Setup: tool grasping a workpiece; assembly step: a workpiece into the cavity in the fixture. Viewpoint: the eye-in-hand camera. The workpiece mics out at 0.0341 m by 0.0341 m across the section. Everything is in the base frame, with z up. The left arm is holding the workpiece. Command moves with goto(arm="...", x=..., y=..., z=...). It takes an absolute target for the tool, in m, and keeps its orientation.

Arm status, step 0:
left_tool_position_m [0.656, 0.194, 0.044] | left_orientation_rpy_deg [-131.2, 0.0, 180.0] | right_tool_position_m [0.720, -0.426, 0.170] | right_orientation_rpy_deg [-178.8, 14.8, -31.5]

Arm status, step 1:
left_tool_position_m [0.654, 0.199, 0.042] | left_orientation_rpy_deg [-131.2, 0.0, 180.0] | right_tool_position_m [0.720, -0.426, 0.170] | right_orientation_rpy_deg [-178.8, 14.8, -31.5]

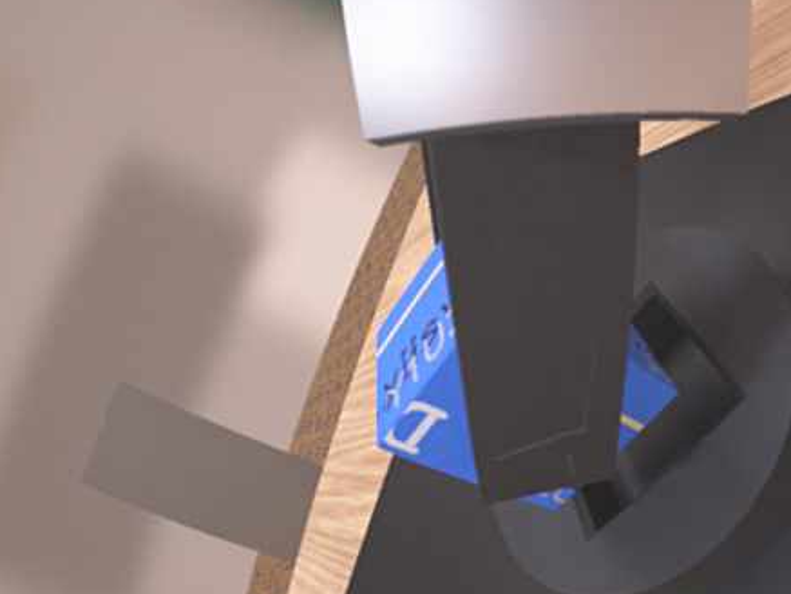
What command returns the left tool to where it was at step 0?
goto(arm="left", x=0.656, y=0.194, z=0.044)
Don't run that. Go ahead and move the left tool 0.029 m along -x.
goto(arm="left", x=0.625, y=0.199, z=0.042)
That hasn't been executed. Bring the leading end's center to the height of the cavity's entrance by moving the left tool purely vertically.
goto(arm="left", x=0.654, y=0.199, z=0.033)
